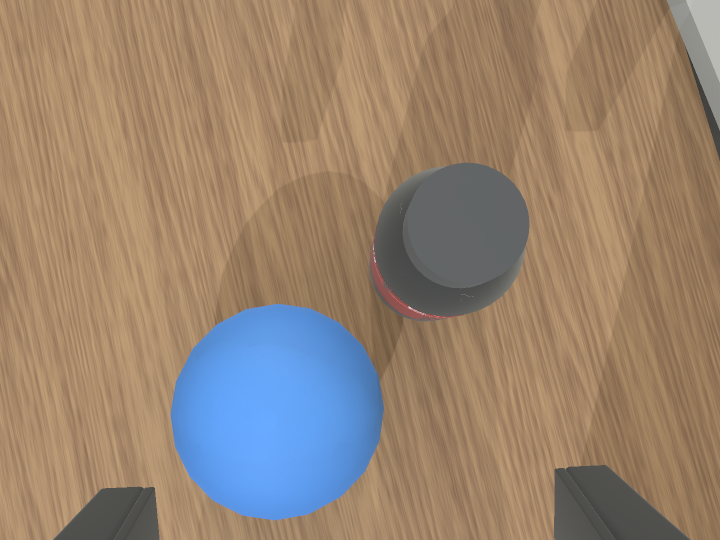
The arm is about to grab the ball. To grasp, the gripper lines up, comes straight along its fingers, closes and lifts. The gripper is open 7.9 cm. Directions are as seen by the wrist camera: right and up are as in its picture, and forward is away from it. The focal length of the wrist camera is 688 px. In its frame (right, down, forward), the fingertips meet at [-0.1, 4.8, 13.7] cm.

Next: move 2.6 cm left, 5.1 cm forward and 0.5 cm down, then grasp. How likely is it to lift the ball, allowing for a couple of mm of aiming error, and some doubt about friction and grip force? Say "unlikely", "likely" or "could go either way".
unlikely

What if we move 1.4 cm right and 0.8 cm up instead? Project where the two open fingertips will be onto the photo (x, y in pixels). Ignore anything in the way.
[228, 481] and [622, 463]

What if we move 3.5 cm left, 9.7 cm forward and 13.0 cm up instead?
[139, 33] and [371, 26]

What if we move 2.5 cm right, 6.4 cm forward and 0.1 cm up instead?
[307, 438] and [576, 426]
